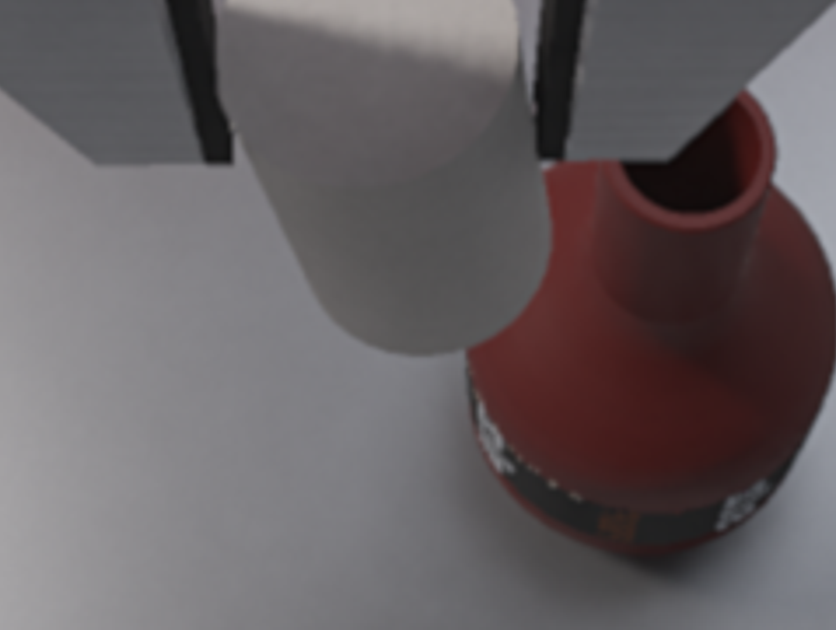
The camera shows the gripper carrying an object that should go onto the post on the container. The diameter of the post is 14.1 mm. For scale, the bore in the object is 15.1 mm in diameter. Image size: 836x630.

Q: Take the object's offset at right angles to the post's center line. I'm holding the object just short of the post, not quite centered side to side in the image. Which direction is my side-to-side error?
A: Leftward.

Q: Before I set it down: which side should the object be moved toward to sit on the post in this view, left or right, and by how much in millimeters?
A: Right, 19.2 millimeters

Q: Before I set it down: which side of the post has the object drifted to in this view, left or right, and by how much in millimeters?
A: Left, 19.2 millimeters

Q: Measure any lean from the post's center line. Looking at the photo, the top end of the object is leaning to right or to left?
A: left

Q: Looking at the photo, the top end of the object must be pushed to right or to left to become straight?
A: right

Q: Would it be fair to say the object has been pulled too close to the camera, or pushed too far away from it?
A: pulled

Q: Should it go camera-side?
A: No.
